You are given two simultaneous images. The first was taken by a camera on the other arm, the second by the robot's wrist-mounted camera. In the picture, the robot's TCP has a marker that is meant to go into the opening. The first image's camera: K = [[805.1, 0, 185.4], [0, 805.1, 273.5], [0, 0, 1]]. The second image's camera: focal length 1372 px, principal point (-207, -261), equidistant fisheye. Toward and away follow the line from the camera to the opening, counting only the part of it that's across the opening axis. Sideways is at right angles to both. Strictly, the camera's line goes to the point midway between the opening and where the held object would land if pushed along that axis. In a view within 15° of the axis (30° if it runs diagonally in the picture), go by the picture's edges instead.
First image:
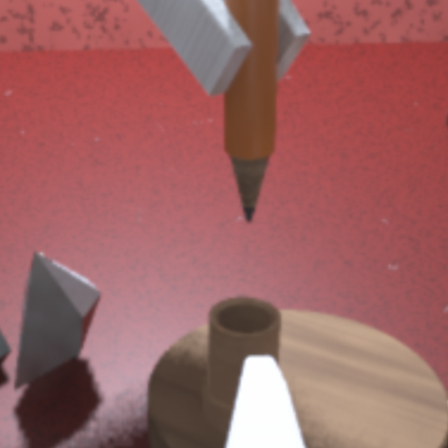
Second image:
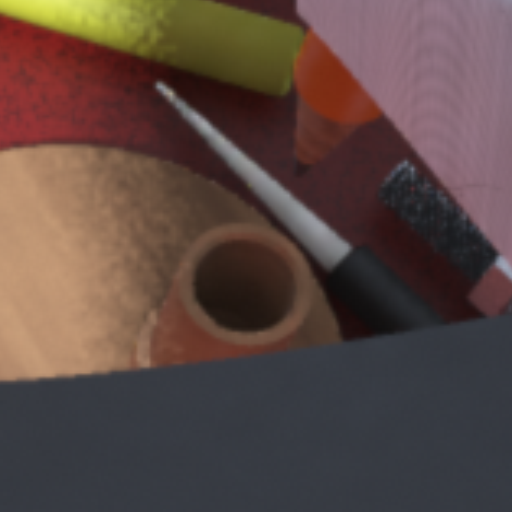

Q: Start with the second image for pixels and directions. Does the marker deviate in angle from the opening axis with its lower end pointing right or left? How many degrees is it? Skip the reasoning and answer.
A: left, 2°
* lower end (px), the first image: (248, 222)
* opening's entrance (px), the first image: (244, 315)
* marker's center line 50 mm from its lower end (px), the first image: (251, 36)
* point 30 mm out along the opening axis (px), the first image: (248, 223)
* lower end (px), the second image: (297, 173)
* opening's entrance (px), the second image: (246, 282)
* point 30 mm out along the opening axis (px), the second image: (296, 176)
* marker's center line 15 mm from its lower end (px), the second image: (330, 108)
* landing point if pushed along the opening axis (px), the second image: (246, 281)
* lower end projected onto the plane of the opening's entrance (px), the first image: (244, 316)

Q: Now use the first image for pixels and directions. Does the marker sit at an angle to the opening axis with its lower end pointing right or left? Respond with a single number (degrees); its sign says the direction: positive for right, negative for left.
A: 2

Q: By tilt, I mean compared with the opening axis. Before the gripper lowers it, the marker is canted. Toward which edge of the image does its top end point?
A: Left
